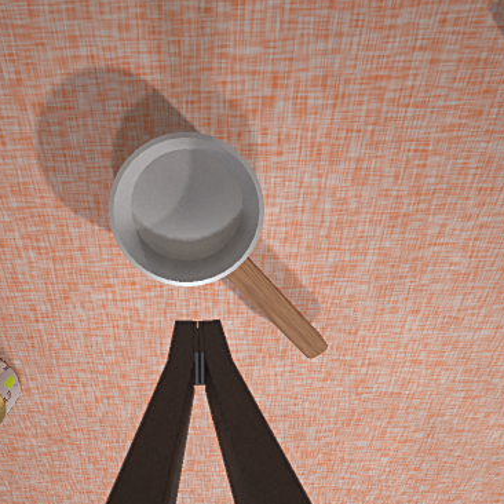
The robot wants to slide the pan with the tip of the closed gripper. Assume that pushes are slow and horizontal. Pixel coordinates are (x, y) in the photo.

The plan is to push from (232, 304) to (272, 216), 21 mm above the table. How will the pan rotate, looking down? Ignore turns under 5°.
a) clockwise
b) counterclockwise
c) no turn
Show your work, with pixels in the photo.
In the photo, it goes mostly up.
The center of mass is at (197, 222).
The push's line passes right of the center of mass.
Pushing up, right of the center of mass, turns it counterclockwise.
Answer: b
